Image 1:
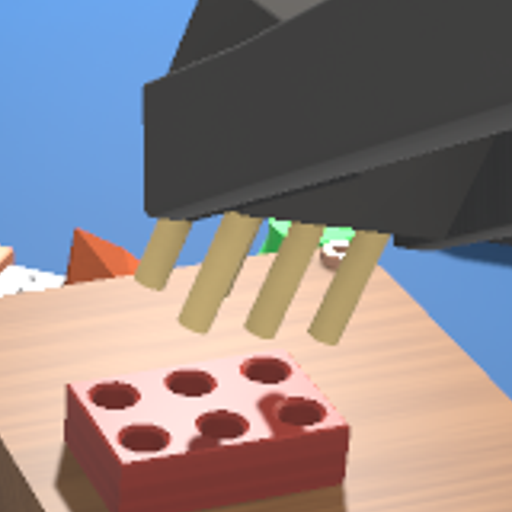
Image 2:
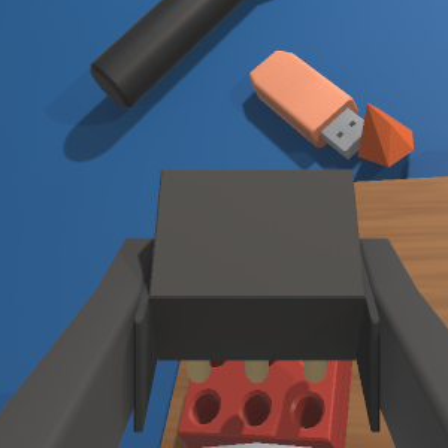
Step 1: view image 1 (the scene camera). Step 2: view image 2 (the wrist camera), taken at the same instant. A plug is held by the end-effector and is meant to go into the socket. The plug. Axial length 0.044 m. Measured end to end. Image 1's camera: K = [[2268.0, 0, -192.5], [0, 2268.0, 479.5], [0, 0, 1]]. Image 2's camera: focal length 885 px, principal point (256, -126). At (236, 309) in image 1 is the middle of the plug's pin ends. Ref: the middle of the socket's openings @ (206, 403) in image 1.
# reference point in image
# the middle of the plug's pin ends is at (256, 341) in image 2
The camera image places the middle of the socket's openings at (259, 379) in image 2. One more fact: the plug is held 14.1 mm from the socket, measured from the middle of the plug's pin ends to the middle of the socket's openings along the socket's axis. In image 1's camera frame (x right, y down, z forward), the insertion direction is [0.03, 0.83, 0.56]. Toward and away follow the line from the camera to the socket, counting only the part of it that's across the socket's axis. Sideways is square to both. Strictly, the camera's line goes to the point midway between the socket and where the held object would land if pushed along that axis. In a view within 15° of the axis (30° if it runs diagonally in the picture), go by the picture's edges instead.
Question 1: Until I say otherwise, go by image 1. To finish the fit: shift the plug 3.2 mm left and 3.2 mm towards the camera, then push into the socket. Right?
Not yet. Swing the plug's upper end 18° left and 9° towards the camera, pivoting on its tip. Turn it 10° clockwise, as seen from its upper end. Then make that move, and guide it straight in.
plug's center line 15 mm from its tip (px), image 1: (278, 217)
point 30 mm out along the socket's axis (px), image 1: (220, 220)
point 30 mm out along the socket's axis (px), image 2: (209, 309)
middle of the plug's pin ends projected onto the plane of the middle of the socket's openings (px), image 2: (278, 372)
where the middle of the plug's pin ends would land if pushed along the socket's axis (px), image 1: (229, 393)
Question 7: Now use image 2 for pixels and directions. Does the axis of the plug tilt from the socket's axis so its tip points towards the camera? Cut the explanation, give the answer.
no
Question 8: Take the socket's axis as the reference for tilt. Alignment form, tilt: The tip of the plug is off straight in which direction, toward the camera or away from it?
The tip is off straight by 15° away from the camera.
